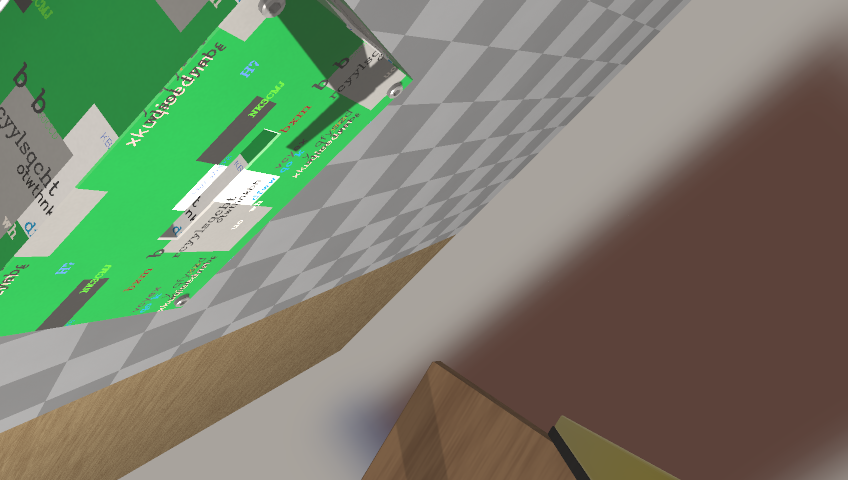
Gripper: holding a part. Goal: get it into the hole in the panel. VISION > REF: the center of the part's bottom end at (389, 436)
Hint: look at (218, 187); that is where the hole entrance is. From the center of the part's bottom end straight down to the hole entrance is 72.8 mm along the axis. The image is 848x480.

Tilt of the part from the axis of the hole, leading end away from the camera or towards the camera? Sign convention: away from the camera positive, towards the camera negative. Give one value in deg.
12.7

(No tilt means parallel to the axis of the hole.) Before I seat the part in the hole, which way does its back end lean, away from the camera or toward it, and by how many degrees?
Toward the camera, by 12.7 degrees.

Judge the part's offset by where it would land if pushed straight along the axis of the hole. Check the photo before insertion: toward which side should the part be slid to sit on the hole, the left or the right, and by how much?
The right, 2.7 mm

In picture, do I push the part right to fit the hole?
Yes

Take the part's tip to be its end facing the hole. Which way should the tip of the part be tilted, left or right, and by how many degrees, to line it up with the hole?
Right, 16.1 degrees

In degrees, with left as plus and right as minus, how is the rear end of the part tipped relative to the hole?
-16.1°

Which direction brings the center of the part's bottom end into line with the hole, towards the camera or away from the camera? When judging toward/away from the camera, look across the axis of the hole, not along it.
away

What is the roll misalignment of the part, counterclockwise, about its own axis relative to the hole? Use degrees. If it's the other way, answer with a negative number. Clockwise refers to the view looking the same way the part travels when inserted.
-8.1

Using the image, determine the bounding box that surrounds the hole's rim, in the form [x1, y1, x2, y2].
[159, 130, 279, 238]

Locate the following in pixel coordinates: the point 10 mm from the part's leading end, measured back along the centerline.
(427, 465)

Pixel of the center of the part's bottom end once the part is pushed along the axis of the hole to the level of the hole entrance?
(203, 185)
